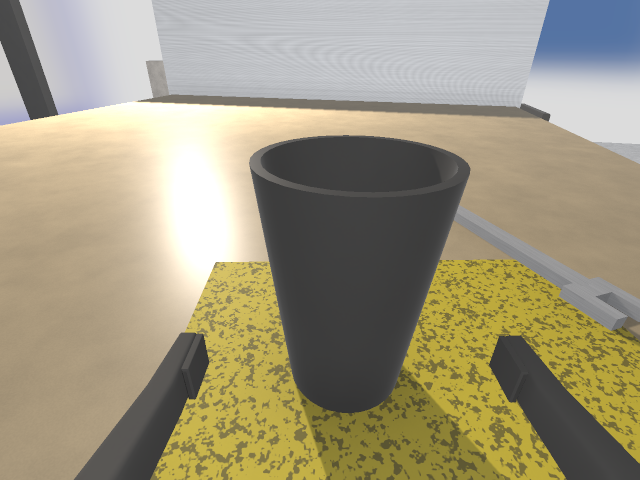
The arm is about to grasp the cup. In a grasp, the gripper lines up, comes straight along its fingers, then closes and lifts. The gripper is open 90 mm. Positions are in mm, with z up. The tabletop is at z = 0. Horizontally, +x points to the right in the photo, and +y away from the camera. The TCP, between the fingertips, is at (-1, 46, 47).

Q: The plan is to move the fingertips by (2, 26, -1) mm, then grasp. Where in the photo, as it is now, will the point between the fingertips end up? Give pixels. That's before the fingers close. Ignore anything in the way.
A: (350, 298)

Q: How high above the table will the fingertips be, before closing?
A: 46 mm

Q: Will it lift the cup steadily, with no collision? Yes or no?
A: Yes

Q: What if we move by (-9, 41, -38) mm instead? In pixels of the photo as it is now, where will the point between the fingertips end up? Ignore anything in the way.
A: (320, 341)

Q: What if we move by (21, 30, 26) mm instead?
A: (406, 231)

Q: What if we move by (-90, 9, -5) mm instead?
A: (87, 337)

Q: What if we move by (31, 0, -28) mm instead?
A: (432, 406)

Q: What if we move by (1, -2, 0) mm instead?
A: (355, 354)

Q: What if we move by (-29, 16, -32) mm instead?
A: (269, 375)
